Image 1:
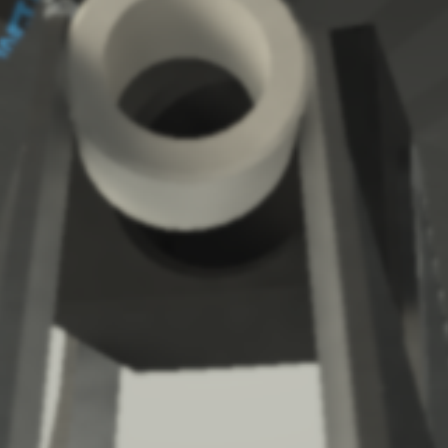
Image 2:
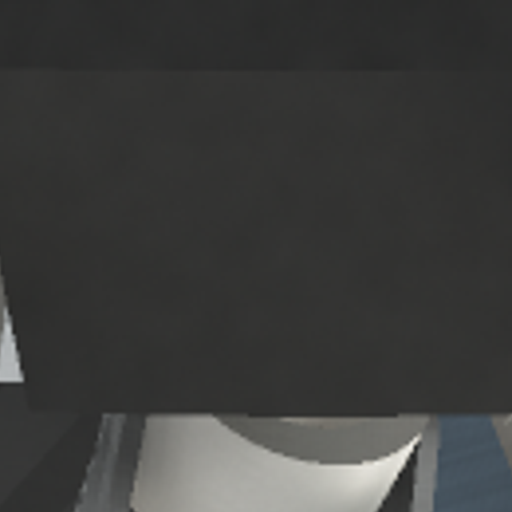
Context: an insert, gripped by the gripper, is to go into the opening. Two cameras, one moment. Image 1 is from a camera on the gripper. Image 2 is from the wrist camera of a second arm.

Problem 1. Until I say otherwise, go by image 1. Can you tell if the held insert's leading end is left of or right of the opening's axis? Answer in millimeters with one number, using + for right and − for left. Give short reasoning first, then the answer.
Leading end at (185, 123), opening at (220, 166)
Gap along the axis ≈ 14.7 mm
Pushed straight in, it lands at (218, 165)
Its miss has a component of 1.5 px left
Scale that way ≈ 6.75 px/mm
Offset = 1.5 / 6.75 = 0.2 mm
Answer: -0.2

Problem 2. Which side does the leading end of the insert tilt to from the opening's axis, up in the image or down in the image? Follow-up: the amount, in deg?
5° up

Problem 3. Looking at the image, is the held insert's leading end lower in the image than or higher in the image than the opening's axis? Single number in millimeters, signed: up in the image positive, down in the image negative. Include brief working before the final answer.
Leading end at (185, 123), opening at (220, 166)
Gap along the axis ≈ 14.7 mm
Pushed straight in, it lands at (218, 165)
Its miss has a component of 0.6 px up in the image
Scale that way ≈ 6.42 px/mm
Offset = 0.6 / 6.42 = 0.1 mm
Answer: +0.1

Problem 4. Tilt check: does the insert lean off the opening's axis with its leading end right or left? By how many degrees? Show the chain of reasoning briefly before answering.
Leading end at (185, 123)
20 mm back along its center line: (186, 64)
If it were straight, that would be at (130, 53)
The difference has a component of 52.9 px right
At about 8.23 px/mm, that's 52.9 / 8.23 = 6.4 mm
Its back end leans asin(6.4 / 20) = 19° that way, so its leading end points left
Answer: 19° left

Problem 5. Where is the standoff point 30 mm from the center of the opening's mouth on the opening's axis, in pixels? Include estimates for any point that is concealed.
(146, 72)

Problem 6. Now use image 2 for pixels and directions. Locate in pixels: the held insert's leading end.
(303, 357)

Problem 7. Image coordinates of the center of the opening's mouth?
(299, 259)

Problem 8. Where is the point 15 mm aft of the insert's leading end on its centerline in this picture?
(259, 449)

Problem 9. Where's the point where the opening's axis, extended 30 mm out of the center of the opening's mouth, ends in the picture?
(302, 447)

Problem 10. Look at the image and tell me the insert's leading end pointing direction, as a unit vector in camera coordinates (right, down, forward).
[0.32, -0.84, -0.44]

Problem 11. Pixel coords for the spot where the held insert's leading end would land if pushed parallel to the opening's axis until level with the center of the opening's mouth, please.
(301, 258)

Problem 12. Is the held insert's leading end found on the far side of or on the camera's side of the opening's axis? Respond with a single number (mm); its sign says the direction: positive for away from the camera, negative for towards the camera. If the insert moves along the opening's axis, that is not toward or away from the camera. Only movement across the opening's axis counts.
+0.1
